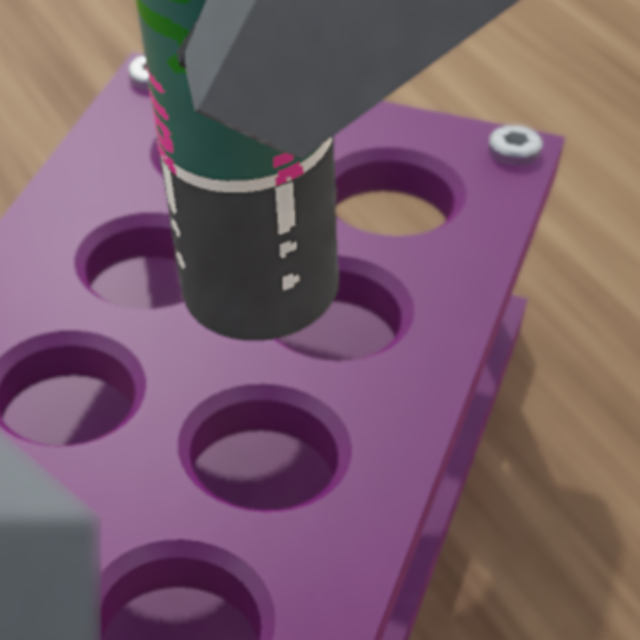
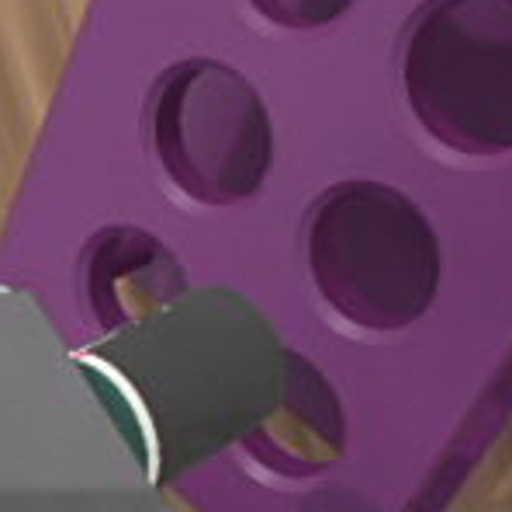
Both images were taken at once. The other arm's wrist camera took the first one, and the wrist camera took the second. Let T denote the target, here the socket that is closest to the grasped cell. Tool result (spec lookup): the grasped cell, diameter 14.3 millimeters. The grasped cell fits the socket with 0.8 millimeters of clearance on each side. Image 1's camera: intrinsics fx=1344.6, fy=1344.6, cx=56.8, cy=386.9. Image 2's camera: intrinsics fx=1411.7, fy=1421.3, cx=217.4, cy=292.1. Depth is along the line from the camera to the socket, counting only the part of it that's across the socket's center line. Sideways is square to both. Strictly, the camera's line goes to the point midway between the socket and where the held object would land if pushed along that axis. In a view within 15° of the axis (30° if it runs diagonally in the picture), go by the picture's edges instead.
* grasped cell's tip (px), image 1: [259, 286]
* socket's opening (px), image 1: [263, 445]
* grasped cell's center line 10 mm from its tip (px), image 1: [251, 206]
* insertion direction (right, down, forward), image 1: [0.08, 0.70, 0.71]
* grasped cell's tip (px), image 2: [229, 354]
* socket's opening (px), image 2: [366, 263]
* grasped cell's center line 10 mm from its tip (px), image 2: [159, 394]
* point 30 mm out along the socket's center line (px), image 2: [214, 349]
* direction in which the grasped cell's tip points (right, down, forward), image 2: [0.63, -0.32, 0.70]
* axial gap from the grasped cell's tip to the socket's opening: 25 mm
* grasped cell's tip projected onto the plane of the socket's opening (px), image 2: [353, 282]
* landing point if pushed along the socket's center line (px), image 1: [252, 463]
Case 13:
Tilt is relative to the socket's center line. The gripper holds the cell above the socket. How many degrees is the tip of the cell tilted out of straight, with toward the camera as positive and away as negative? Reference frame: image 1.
-5°
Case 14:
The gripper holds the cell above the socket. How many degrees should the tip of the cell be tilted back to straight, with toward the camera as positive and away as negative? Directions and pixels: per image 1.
+5°
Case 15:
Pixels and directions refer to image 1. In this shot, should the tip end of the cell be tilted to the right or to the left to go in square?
It should be tilted to the left.
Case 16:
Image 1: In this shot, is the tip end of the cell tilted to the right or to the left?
It's tilted to the right.
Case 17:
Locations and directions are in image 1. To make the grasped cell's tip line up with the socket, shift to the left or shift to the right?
right
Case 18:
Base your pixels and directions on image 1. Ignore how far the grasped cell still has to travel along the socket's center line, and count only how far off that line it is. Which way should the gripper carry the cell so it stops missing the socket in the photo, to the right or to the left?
It should carry it to the right.
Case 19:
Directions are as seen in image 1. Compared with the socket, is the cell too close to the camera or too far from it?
Too close
